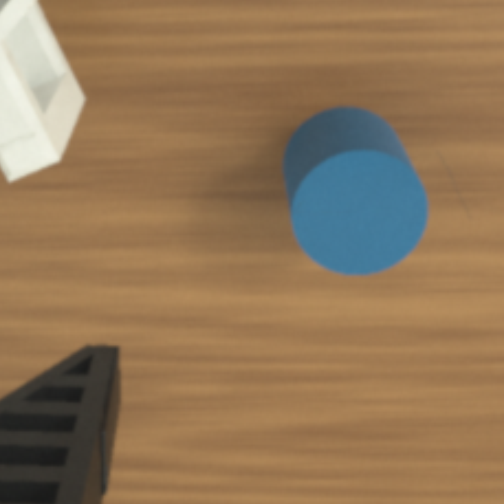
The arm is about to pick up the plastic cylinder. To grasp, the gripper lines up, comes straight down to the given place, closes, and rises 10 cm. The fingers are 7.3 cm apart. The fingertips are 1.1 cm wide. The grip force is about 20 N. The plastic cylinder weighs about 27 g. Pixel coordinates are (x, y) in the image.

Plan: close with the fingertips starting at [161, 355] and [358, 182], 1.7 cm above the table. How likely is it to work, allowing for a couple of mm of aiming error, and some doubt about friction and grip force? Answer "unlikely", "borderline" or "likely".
unlikely
